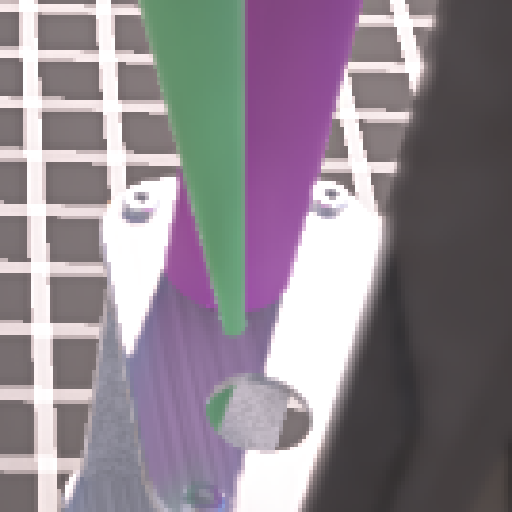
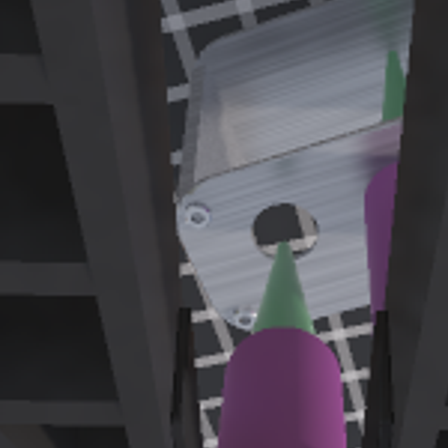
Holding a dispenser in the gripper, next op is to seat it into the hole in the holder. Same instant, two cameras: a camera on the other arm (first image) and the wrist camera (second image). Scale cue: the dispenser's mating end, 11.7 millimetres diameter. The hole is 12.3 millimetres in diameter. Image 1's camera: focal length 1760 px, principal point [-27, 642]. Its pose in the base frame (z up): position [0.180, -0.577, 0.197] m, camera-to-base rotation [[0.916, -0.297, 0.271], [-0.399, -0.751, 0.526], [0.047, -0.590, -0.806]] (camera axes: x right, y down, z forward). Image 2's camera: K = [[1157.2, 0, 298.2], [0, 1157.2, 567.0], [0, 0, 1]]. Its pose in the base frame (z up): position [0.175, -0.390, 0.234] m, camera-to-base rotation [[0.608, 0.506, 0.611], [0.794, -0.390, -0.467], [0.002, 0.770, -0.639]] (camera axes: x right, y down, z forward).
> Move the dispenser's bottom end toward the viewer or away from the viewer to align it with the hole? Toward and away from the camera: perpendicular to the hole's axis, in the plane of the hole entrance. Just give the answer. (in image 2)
away
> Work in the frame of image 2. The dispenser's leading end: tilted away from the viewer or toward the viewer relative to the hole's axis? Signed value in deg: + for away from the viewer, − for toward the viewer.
15.4
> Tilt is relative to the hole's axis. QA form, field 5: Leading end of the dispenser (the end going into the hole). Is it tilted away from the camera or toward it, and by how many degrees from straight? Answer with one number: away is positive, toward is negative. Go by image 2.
15.4°
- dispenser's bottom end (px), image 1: [234, 328]
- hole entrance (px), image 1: [260, 413]
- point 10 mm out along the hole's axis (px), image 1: [277, 348]
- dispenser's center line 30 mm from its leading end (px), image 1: [203, 86]
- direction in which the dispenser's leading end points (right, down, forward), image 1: [0.21, 0.63, 0.75]
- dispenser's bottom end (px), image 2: [284, 247]
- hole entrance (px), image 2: [284, 233]
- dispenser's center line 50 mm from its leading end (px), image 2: [282, 373]
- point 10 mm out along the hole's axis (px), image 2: [284, 266]
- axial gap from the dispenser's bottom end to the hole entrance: 11.6 mm
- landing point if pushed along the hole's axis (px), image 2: [284, 209]
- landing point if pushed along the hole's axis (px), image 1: [217, 403]
